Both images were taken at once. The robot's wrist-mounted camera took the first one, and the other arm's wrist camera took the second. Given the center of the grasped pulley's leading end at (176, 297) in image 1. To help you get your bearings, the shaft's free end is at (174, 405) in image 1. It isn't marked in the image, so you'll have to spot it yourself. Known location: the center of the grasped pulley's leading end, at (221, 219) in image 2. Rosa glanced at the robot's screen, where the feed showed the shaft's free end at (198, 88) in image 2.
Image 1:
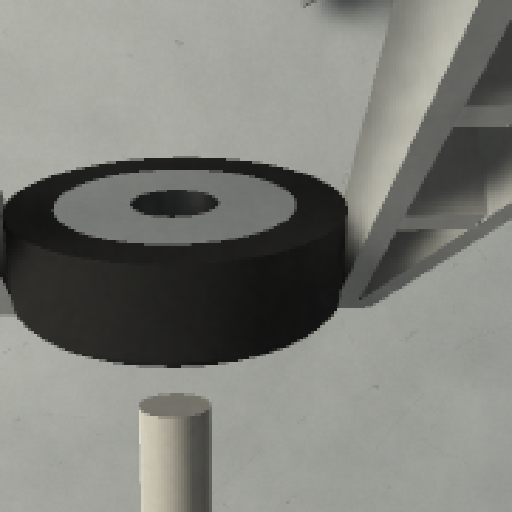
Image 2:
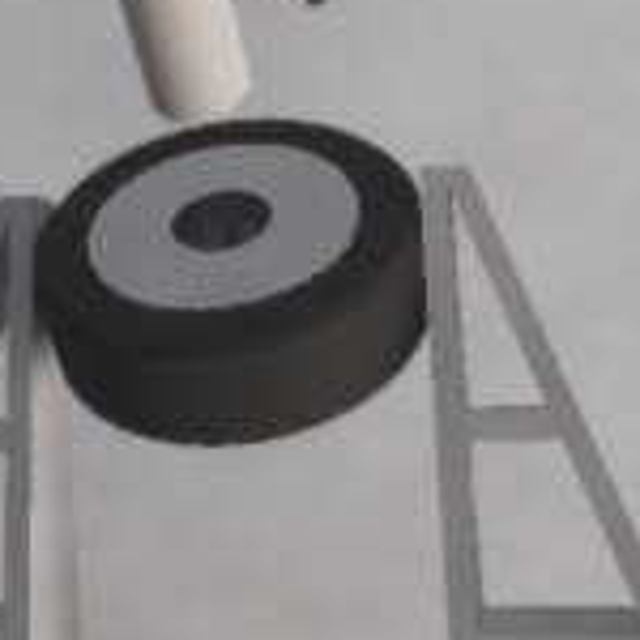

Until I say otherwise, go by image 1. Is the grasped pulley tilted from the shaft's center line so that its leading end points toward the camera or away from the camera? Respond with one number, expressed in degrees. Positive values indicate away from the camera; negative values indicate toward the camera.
+10
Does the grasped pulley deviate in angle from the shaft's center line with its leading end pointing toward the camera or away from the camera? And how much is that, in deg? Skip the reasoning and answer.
away, 10°
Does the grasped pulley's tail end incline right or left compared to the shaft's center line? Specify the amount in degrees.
0°
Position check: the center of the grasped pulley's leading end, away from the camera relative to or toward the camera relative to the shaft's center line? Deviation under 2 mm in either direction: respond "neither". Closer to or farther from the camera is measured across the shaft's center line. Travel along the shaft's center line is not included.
toward
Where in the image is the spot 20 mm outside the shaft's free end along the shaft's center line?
(170, 222)
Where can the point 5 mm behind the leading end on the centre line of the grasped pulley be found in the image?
(175, 250)
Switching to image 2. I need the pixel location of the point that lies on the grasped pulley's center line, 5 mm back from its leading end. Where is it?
(230, 266)
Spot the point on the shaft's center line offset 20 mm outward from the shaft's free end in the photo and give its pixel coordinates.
(243, 253)
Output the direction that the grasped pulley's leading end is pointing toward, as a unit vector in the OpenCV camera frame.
[-0.20, -0.83, -0.52]
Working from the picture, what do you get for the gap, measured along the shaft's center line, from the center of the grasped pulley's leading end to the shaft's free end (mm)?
12.8 mm
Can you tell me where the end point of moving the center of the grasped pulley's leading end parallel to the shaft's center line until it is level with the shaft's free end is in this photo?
(190, 110)
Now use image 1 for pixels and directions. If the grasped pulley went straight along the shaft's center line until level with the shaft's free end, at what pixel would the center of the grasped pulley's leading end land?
(178, 412)
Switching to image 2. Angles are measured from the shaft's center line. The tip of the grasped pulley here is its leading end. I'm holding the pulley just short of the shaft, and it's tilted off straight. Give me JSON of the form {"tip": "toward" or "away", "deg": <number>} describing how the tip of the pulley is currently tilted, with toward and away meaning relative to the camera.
{"tip": "away", "deg": 10}
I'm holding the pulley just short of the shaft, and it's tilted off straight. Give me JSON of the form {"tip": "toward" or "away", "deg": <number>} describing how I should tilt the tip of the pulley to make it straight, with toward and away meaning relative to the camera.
{"tip": "toward", "deg": 10}
